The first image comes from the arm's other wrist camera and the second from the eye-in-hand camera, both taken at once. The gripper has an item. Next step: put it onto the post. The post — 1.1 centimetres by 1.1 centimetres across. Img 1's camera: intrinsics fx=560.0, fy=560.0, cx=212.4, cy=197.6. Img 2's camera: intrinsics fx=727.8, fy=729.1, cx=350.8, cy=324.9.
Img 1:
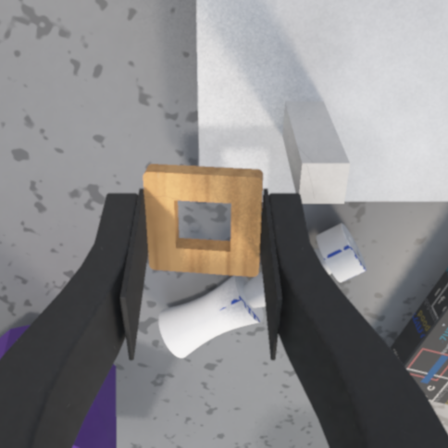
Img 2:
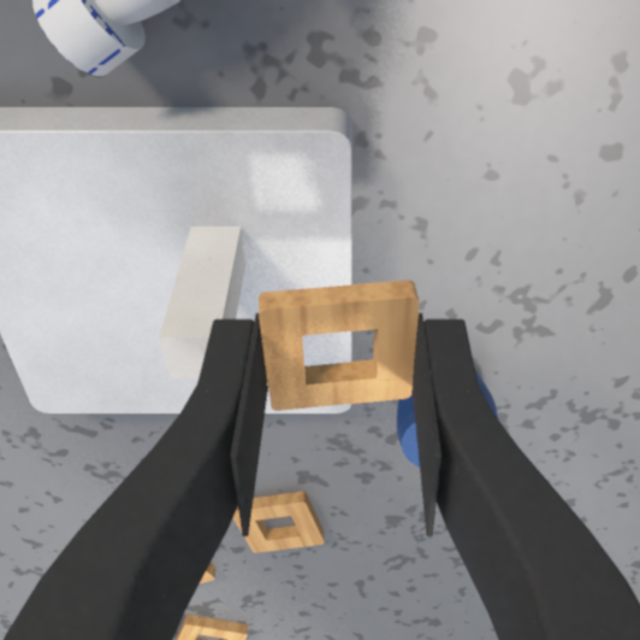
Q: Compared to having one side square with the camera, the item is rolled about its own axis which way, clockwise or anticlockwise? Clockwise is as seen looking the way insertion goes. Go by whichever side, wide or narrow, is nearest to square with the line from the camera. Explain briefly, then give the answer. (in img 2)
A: Across its leading end, its midline runs from [264, 345] to [410, 332]
Square to the camera, that would run from [265, 349] to [410, 328]
So it's rolled about 5° clockwise
Answer: Clockwise

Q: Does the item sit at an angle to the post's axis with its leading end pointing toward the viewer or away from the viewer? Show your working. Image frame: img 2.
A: Leading end at [338, 338]
10 mm back along its center line: [344, 381]
If it were straight, that would be at [337, 378]
The difference has a component of 1.9 px away from the viewer
At about 4.1 px/mm, that's 1.9 / 4.1 = 0.5 mm
Its rear end leans asin(0.5 / 10) = 3° that way, so its leading end points toward the viewer
Answer: Toward

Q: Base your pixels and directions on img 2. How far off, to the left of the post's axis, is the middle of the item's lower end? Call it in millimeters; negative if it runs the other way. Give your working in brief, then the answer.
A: Leading end at [338, 338], post at [193, 358]
Gap along the axis ≈ 2.5 mm
Pushed straight on, it lands at [338, 329]
Its miss has a component of 140.3 px to the right
Scale that way ≈ 5.36 px/mm
Offset = 140.3 / 5.36 = 26.2 mm
Answer: -26.2

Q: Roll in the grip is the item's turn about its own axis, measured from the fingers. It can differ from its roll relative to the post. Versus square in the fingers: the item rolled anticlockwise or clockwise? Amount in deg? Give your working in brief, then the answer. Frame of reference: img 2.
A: Across its leading end, its midline runs from [264, 345] to [410, 332]
Square in the fingers, that would run from [264, 345] to [410, 332]
So it's rolled about 0°
Answer: 0 degrees

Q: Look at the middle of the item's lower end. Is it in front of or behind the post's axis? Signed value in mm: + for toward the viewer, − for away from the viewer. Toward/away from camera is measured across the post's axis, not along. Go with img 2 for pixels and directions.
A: 12.2

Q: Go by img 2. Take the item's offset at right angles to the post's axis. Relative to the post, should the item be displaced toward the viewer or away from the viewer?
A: Away from the viewer
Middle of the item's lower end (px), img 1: [205, 216]
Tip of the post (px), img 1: [323, 184]
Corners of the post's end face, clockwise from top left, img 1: [302, 163], [350, 163], [344, 203], [298, 203]
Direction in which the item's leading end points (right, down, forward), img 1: [0.12, -0.48, 0.87]
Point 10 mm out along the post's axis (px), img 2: [184, 397]
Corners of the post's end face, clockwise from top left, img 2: [159, 337], [218, 337], [225, 378], [169, 378]
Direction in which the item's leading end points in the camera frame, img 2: [-0.12, -0.71, 0.69]
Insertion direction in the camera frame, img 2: [0.00, -0.67, 0.75]
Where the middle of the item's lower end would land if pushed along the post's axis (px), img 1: [205, 210]
